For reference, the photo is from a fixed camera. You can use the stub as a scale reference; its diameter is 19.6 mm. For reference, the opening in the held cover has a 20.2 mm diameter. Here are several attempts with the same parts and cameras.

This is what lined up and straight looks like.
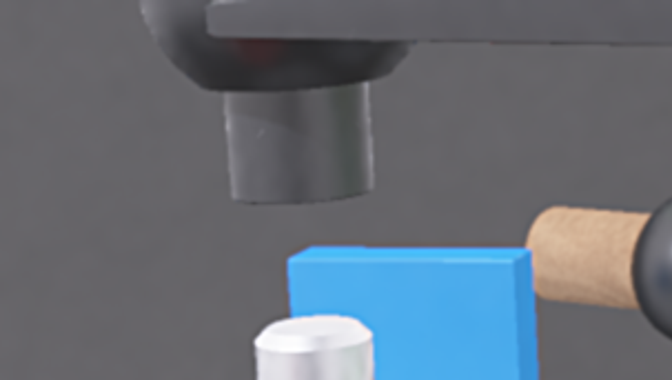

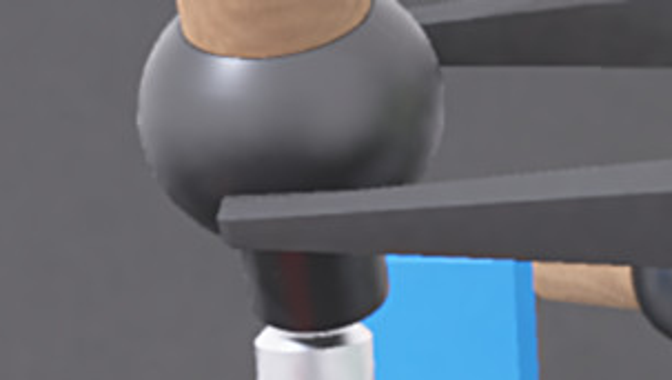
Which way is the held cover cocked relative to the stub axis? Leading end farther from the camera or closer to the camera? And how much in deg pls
Farther, 21°
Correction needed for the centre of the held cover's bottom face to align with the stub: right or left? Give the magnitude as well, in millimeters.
Left, 1.7 mm
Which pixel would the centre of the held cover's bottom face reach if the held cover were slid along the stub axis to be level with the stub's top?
(322, 326)
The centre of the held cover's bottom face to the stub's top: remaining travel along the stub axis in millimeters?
5.2 mm

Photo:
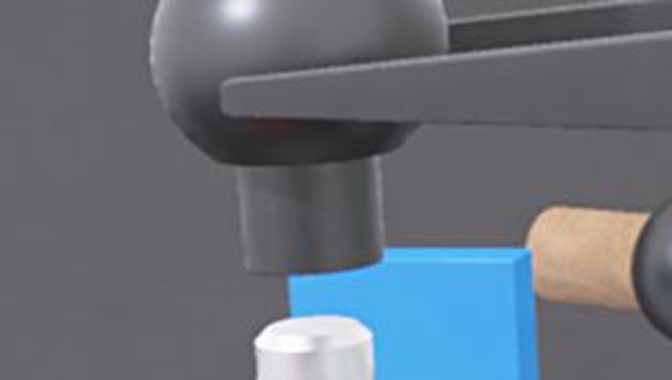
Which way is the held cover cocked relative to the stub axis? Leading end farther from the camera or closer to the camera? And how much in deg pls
0°
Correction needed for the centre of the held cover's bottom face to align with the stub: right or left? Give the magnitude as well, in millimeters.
Left, 1.2 mm
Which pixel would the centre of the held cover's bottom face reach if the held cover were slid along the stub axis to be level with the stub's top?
(319, 323)
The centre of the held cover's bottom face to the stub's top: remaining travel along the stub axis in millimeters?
10.3 mm
